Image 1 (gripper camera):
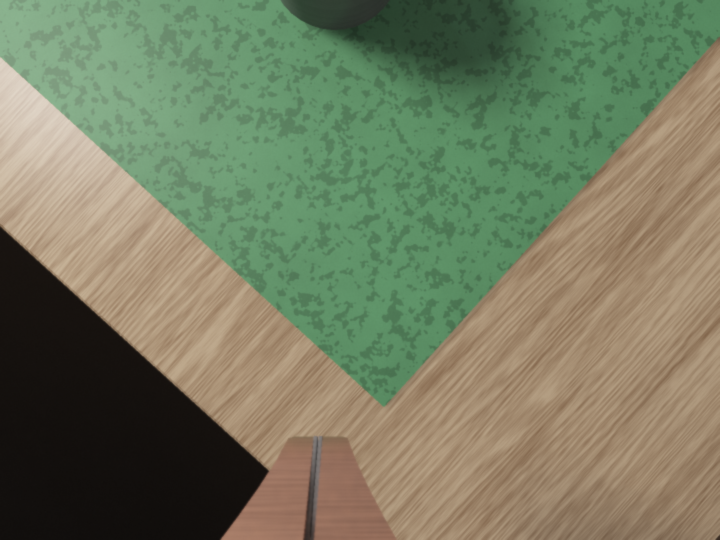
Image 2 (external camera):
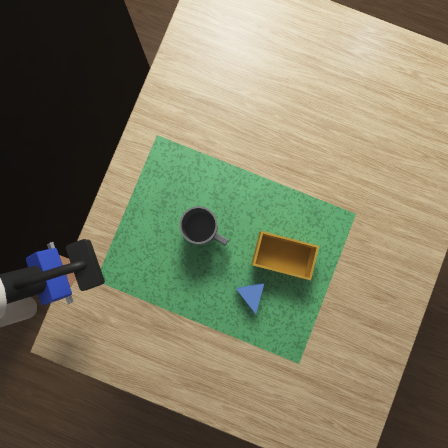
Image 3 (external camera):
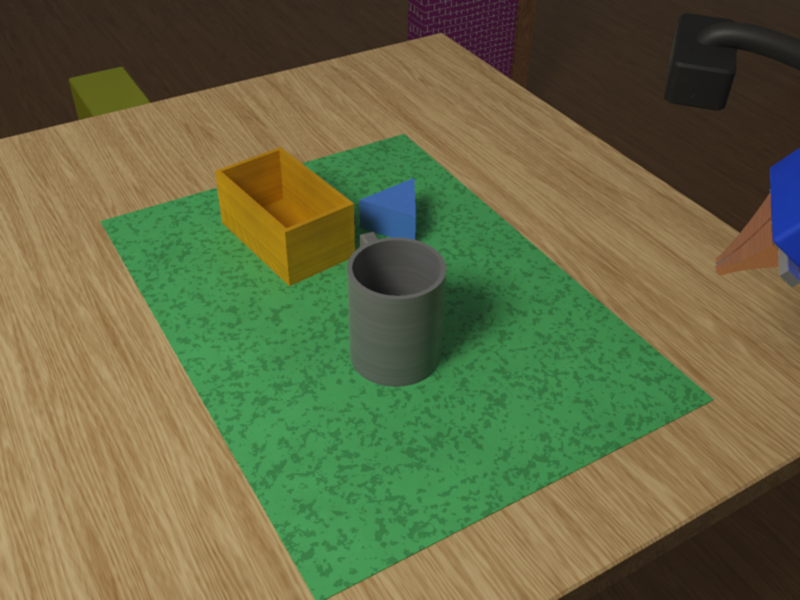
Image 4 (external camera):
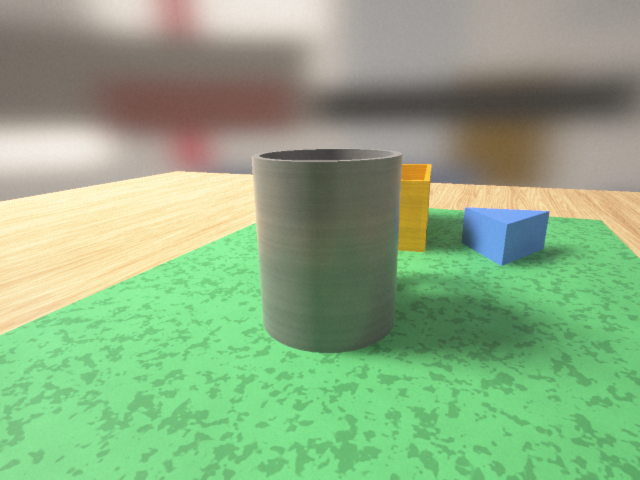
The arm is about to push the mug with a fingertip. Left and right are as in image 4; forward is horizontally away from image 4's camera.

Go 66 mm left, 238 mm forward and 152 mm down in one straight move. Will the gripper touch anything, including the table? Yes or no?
Yes
